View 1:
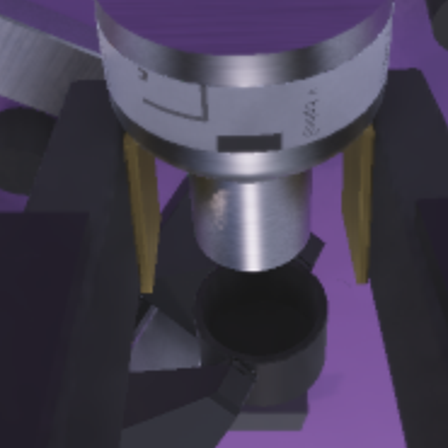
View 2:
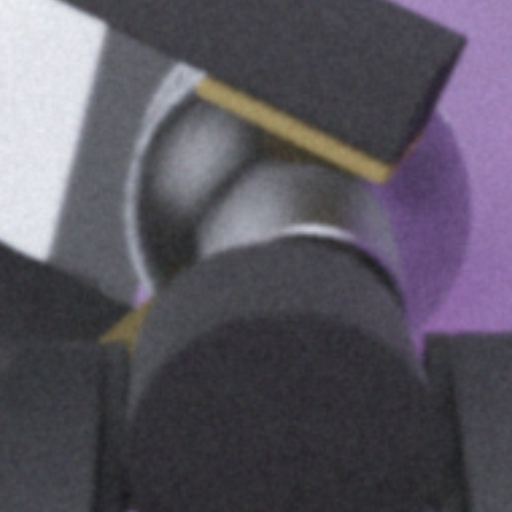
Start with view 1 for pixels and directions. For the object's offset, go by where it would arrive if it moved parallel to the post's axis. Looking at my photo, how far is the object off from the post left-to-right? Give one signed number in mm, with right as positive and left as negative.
+1 mm
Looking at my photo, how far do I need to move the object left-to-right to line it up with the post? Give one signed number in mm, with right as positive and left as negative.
-1 mm
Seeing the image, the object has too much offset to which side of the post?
The right
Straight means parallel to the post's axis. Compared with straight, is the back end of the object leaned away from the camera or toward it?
Away from the camera
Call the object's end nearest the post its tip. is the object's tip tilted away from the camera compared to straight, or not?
no
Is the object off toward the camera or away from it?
toward
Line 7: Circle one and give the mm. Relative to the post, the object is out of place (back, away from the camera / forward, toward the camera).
Forward, toward the camera, 4 mm
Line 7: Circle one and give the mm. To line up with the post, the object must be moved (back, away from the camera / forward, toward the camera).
Back, away from the camera, 4 mm
